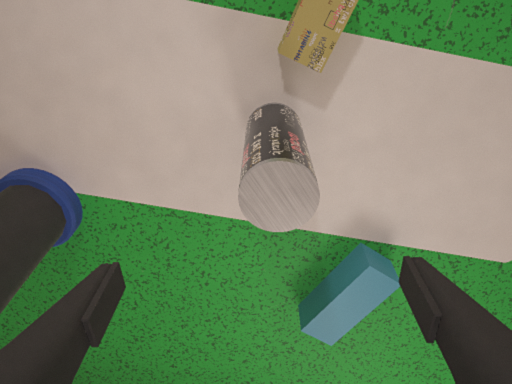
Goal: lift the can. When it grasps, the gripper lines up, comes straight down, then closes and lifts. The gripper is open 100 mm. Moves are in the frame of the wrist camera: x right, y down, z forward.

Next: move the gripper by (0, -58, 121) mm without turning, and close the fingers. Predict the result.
A finger catches its edge, and pushes it aside.

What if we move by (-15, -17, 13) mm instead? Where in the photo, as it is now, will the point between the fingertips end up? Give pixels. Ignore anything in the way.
(221, 221)

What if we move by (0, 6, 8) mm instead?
(259, 281)

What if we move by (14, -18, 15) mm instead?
(294, 219)
